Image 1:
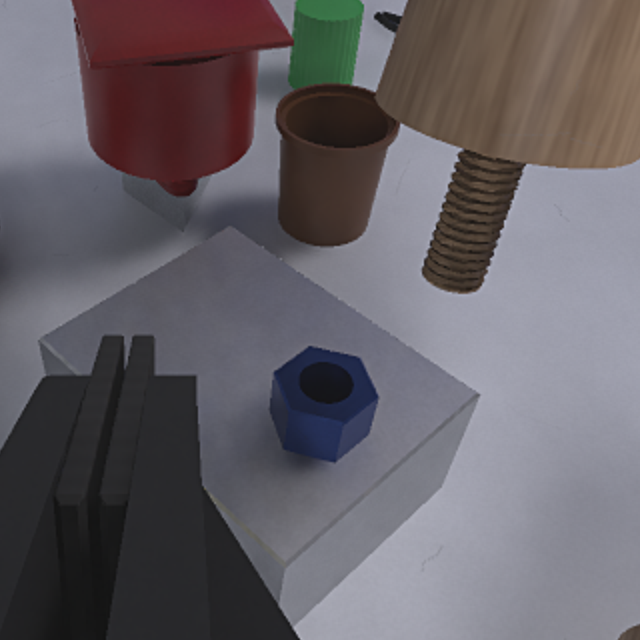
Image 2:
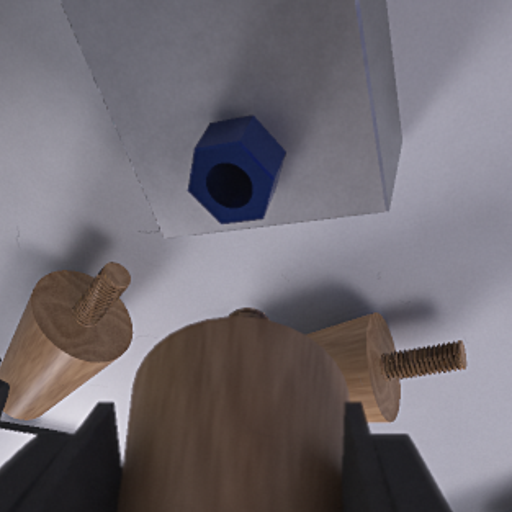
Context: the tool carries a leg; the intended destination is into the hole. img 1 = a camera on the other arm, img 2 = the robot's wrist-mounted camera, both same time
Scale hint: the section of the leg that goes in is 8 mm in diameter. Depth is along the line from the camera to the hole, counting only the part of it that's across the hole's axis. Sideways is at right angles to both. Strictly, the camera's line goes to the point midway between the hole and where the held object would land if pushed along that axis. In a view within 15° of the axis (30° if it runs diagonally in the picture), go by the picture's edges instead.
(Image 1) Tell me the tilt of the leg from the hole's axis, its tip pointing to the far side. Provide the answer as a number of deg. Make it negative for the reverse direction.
-14
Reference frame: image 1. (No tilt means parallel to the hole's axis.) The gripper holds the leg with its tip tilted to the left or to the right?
The tip is tilted to the left.
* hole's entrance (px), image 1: (326,382)
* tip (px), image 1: (451,279)
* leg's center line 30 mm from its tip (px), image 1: (533,34)
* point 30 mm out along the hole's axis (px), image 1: (354,230)
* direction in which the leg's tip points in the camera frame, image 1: [-0.11, 0.80, 0.59]
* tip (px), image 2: (248,327)
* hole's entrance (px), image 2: (229,186)
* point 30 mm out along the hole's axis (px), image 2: (177,289)
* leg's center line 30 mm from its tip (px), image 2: (237,455)
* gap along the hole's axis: 25 mm
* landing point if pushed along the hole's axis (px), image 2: (280,239)
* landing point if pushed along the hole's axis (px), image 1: (411,403)
